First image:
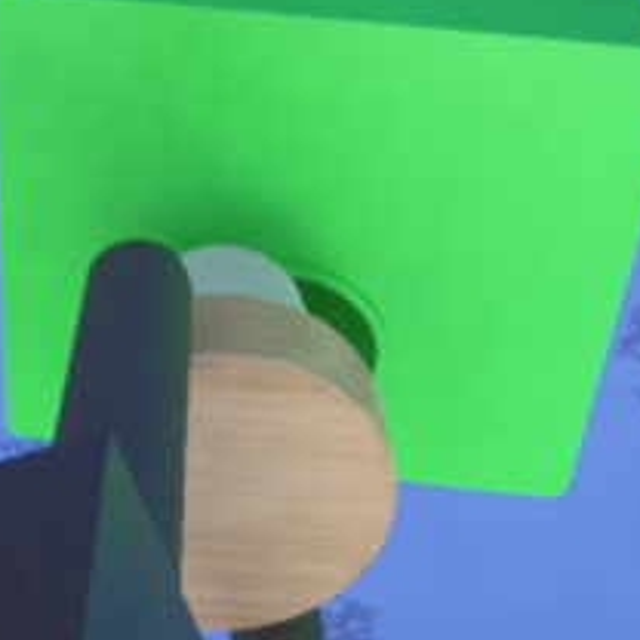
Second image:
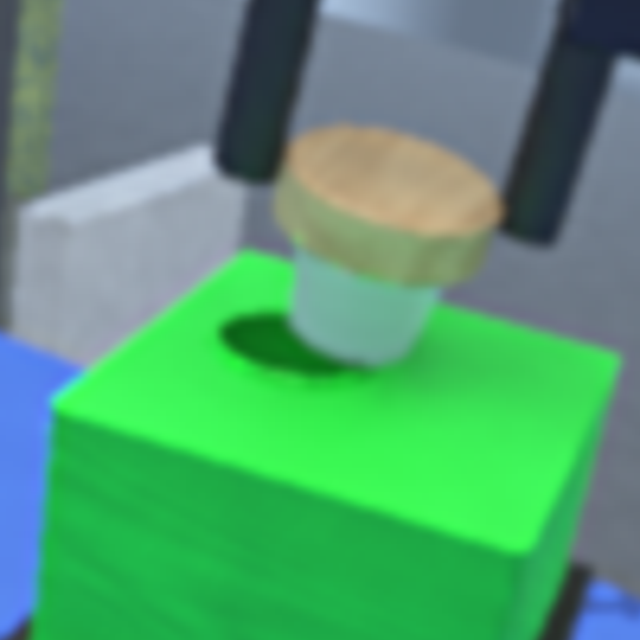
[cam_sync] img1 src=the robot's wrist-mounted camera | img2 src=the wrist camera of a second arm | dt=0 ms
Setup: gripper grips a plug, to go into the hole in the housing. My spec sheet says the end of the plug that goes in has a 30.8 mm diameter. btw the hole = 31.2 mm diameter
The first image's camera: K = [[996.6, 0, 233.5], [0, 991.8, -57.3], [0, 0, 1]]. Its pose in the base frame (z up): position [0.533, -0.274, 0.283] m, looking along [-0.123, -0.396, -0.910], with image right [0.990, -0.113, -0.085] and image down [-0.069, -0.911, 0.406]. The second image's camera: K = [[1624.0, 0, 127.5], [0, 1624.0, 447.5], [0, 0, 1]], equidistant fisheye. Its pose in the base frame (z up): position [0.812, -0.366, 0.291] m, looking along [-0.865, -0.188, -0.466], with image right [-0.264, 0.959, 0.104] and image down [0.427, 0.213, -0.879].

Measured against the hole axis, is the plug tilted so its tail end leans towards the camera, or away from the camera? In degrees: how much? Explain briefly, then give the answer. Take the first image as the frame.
Leading end at (221, 314)
30 mm back along its center line: (221, 468)
If it were straight, that would be at (198, 488)
The difference has a component of 19.7 px towards the camera
At about 5.35 px/mm, that's 19.7 / 5.35 = 3.7 mm
Its tail end leans asin(3.7 / 30) = 7° that way, so its leading end points away from the camera
=> Towards, 7°
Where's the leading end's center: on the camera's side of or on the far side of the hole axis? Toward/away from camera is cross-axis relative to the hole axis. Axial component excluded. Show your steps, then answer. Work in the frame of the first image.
The first image: leading end at (221, 314), hole at (280, 350)
The second image: leading end at (351, 328), hole at (295, 342)
Let g be the gap along the axis, d the offset away from the first image's camera, and s the offset to the right in the first image
s ≈ -9.8 mm
In the first image it looks -4.5 mm out along the axis: 0.72 g + 0.69 d + 0.03 s = -4.5
In the second image it looks 10.7 mm across the axis (right is positive): -0.96 d - 0.28 s = 10.7
Solving: g = 2.1 mm, d = -8.3 mm
=> Camera's side
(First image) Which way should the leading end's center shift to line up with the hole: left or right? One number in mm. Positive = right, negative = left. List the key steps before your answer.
Leading end at (221, 314), hole at (280, 350)
Gap along the axis ≈ 2.1 mm
Pushed straight in, it lands at (222, 305)
Its miss has a component of 61.5 px left
Scale that way ≈ 6.28 px/mm
Offset = 61.5 / 6.28 = 9.8 mm
=> 9.8
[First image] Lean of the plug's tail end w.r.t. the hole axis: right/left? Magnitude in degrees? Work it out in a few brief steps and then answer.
Leading end at (221, 314)
30 mm back along its center line: (221, 468)
If it were straight, that would be at (198, 488)
The difference has a component of 21.0 px right
At about 7.81 px/mm, that's 21.0 / 7.81 = 2.7 mm
Its tail end leans asin(2.7 / 30) = 5° that way, so its leading end points left
=> Right, 5°
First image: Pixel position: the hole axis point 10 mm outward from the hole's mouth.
(277, 402)
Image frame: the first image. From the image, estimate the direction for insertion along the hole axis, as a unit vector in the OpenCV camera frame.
[0.08, -0.41, 0.91]
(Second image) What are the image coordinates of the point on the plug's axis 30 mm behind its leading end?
(388, 199)
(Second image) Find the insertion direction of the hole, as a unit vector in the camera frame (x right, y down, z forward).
[-0.10, 0.88, 0.47]
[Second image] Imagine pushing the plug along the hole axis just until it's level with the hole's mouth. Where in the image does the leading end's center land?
(349, 337)
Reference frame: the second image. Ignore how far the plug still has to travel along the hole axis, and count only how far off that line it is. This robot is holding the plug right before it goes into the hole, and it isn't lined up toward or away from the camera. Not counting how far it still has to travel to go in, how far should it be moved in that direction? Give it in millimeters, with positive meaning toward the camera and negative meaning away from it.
+7.3 mm
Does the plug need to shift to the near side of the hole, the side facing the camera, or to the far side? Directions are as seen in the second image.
near
